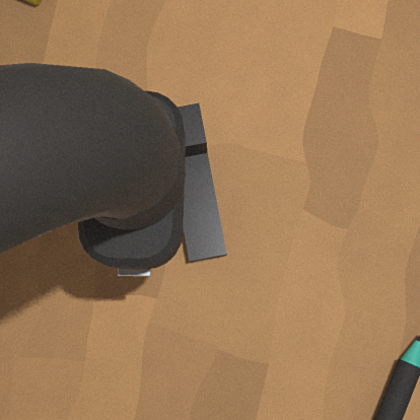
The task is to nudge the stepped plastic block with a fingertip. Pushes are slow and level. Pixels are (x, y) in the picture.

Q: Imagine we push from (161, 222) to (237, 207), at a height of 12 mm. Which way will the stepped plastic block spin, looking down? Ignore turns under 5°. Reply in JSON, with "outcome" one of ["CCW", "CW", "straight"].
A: {"outcome": "CCW"}
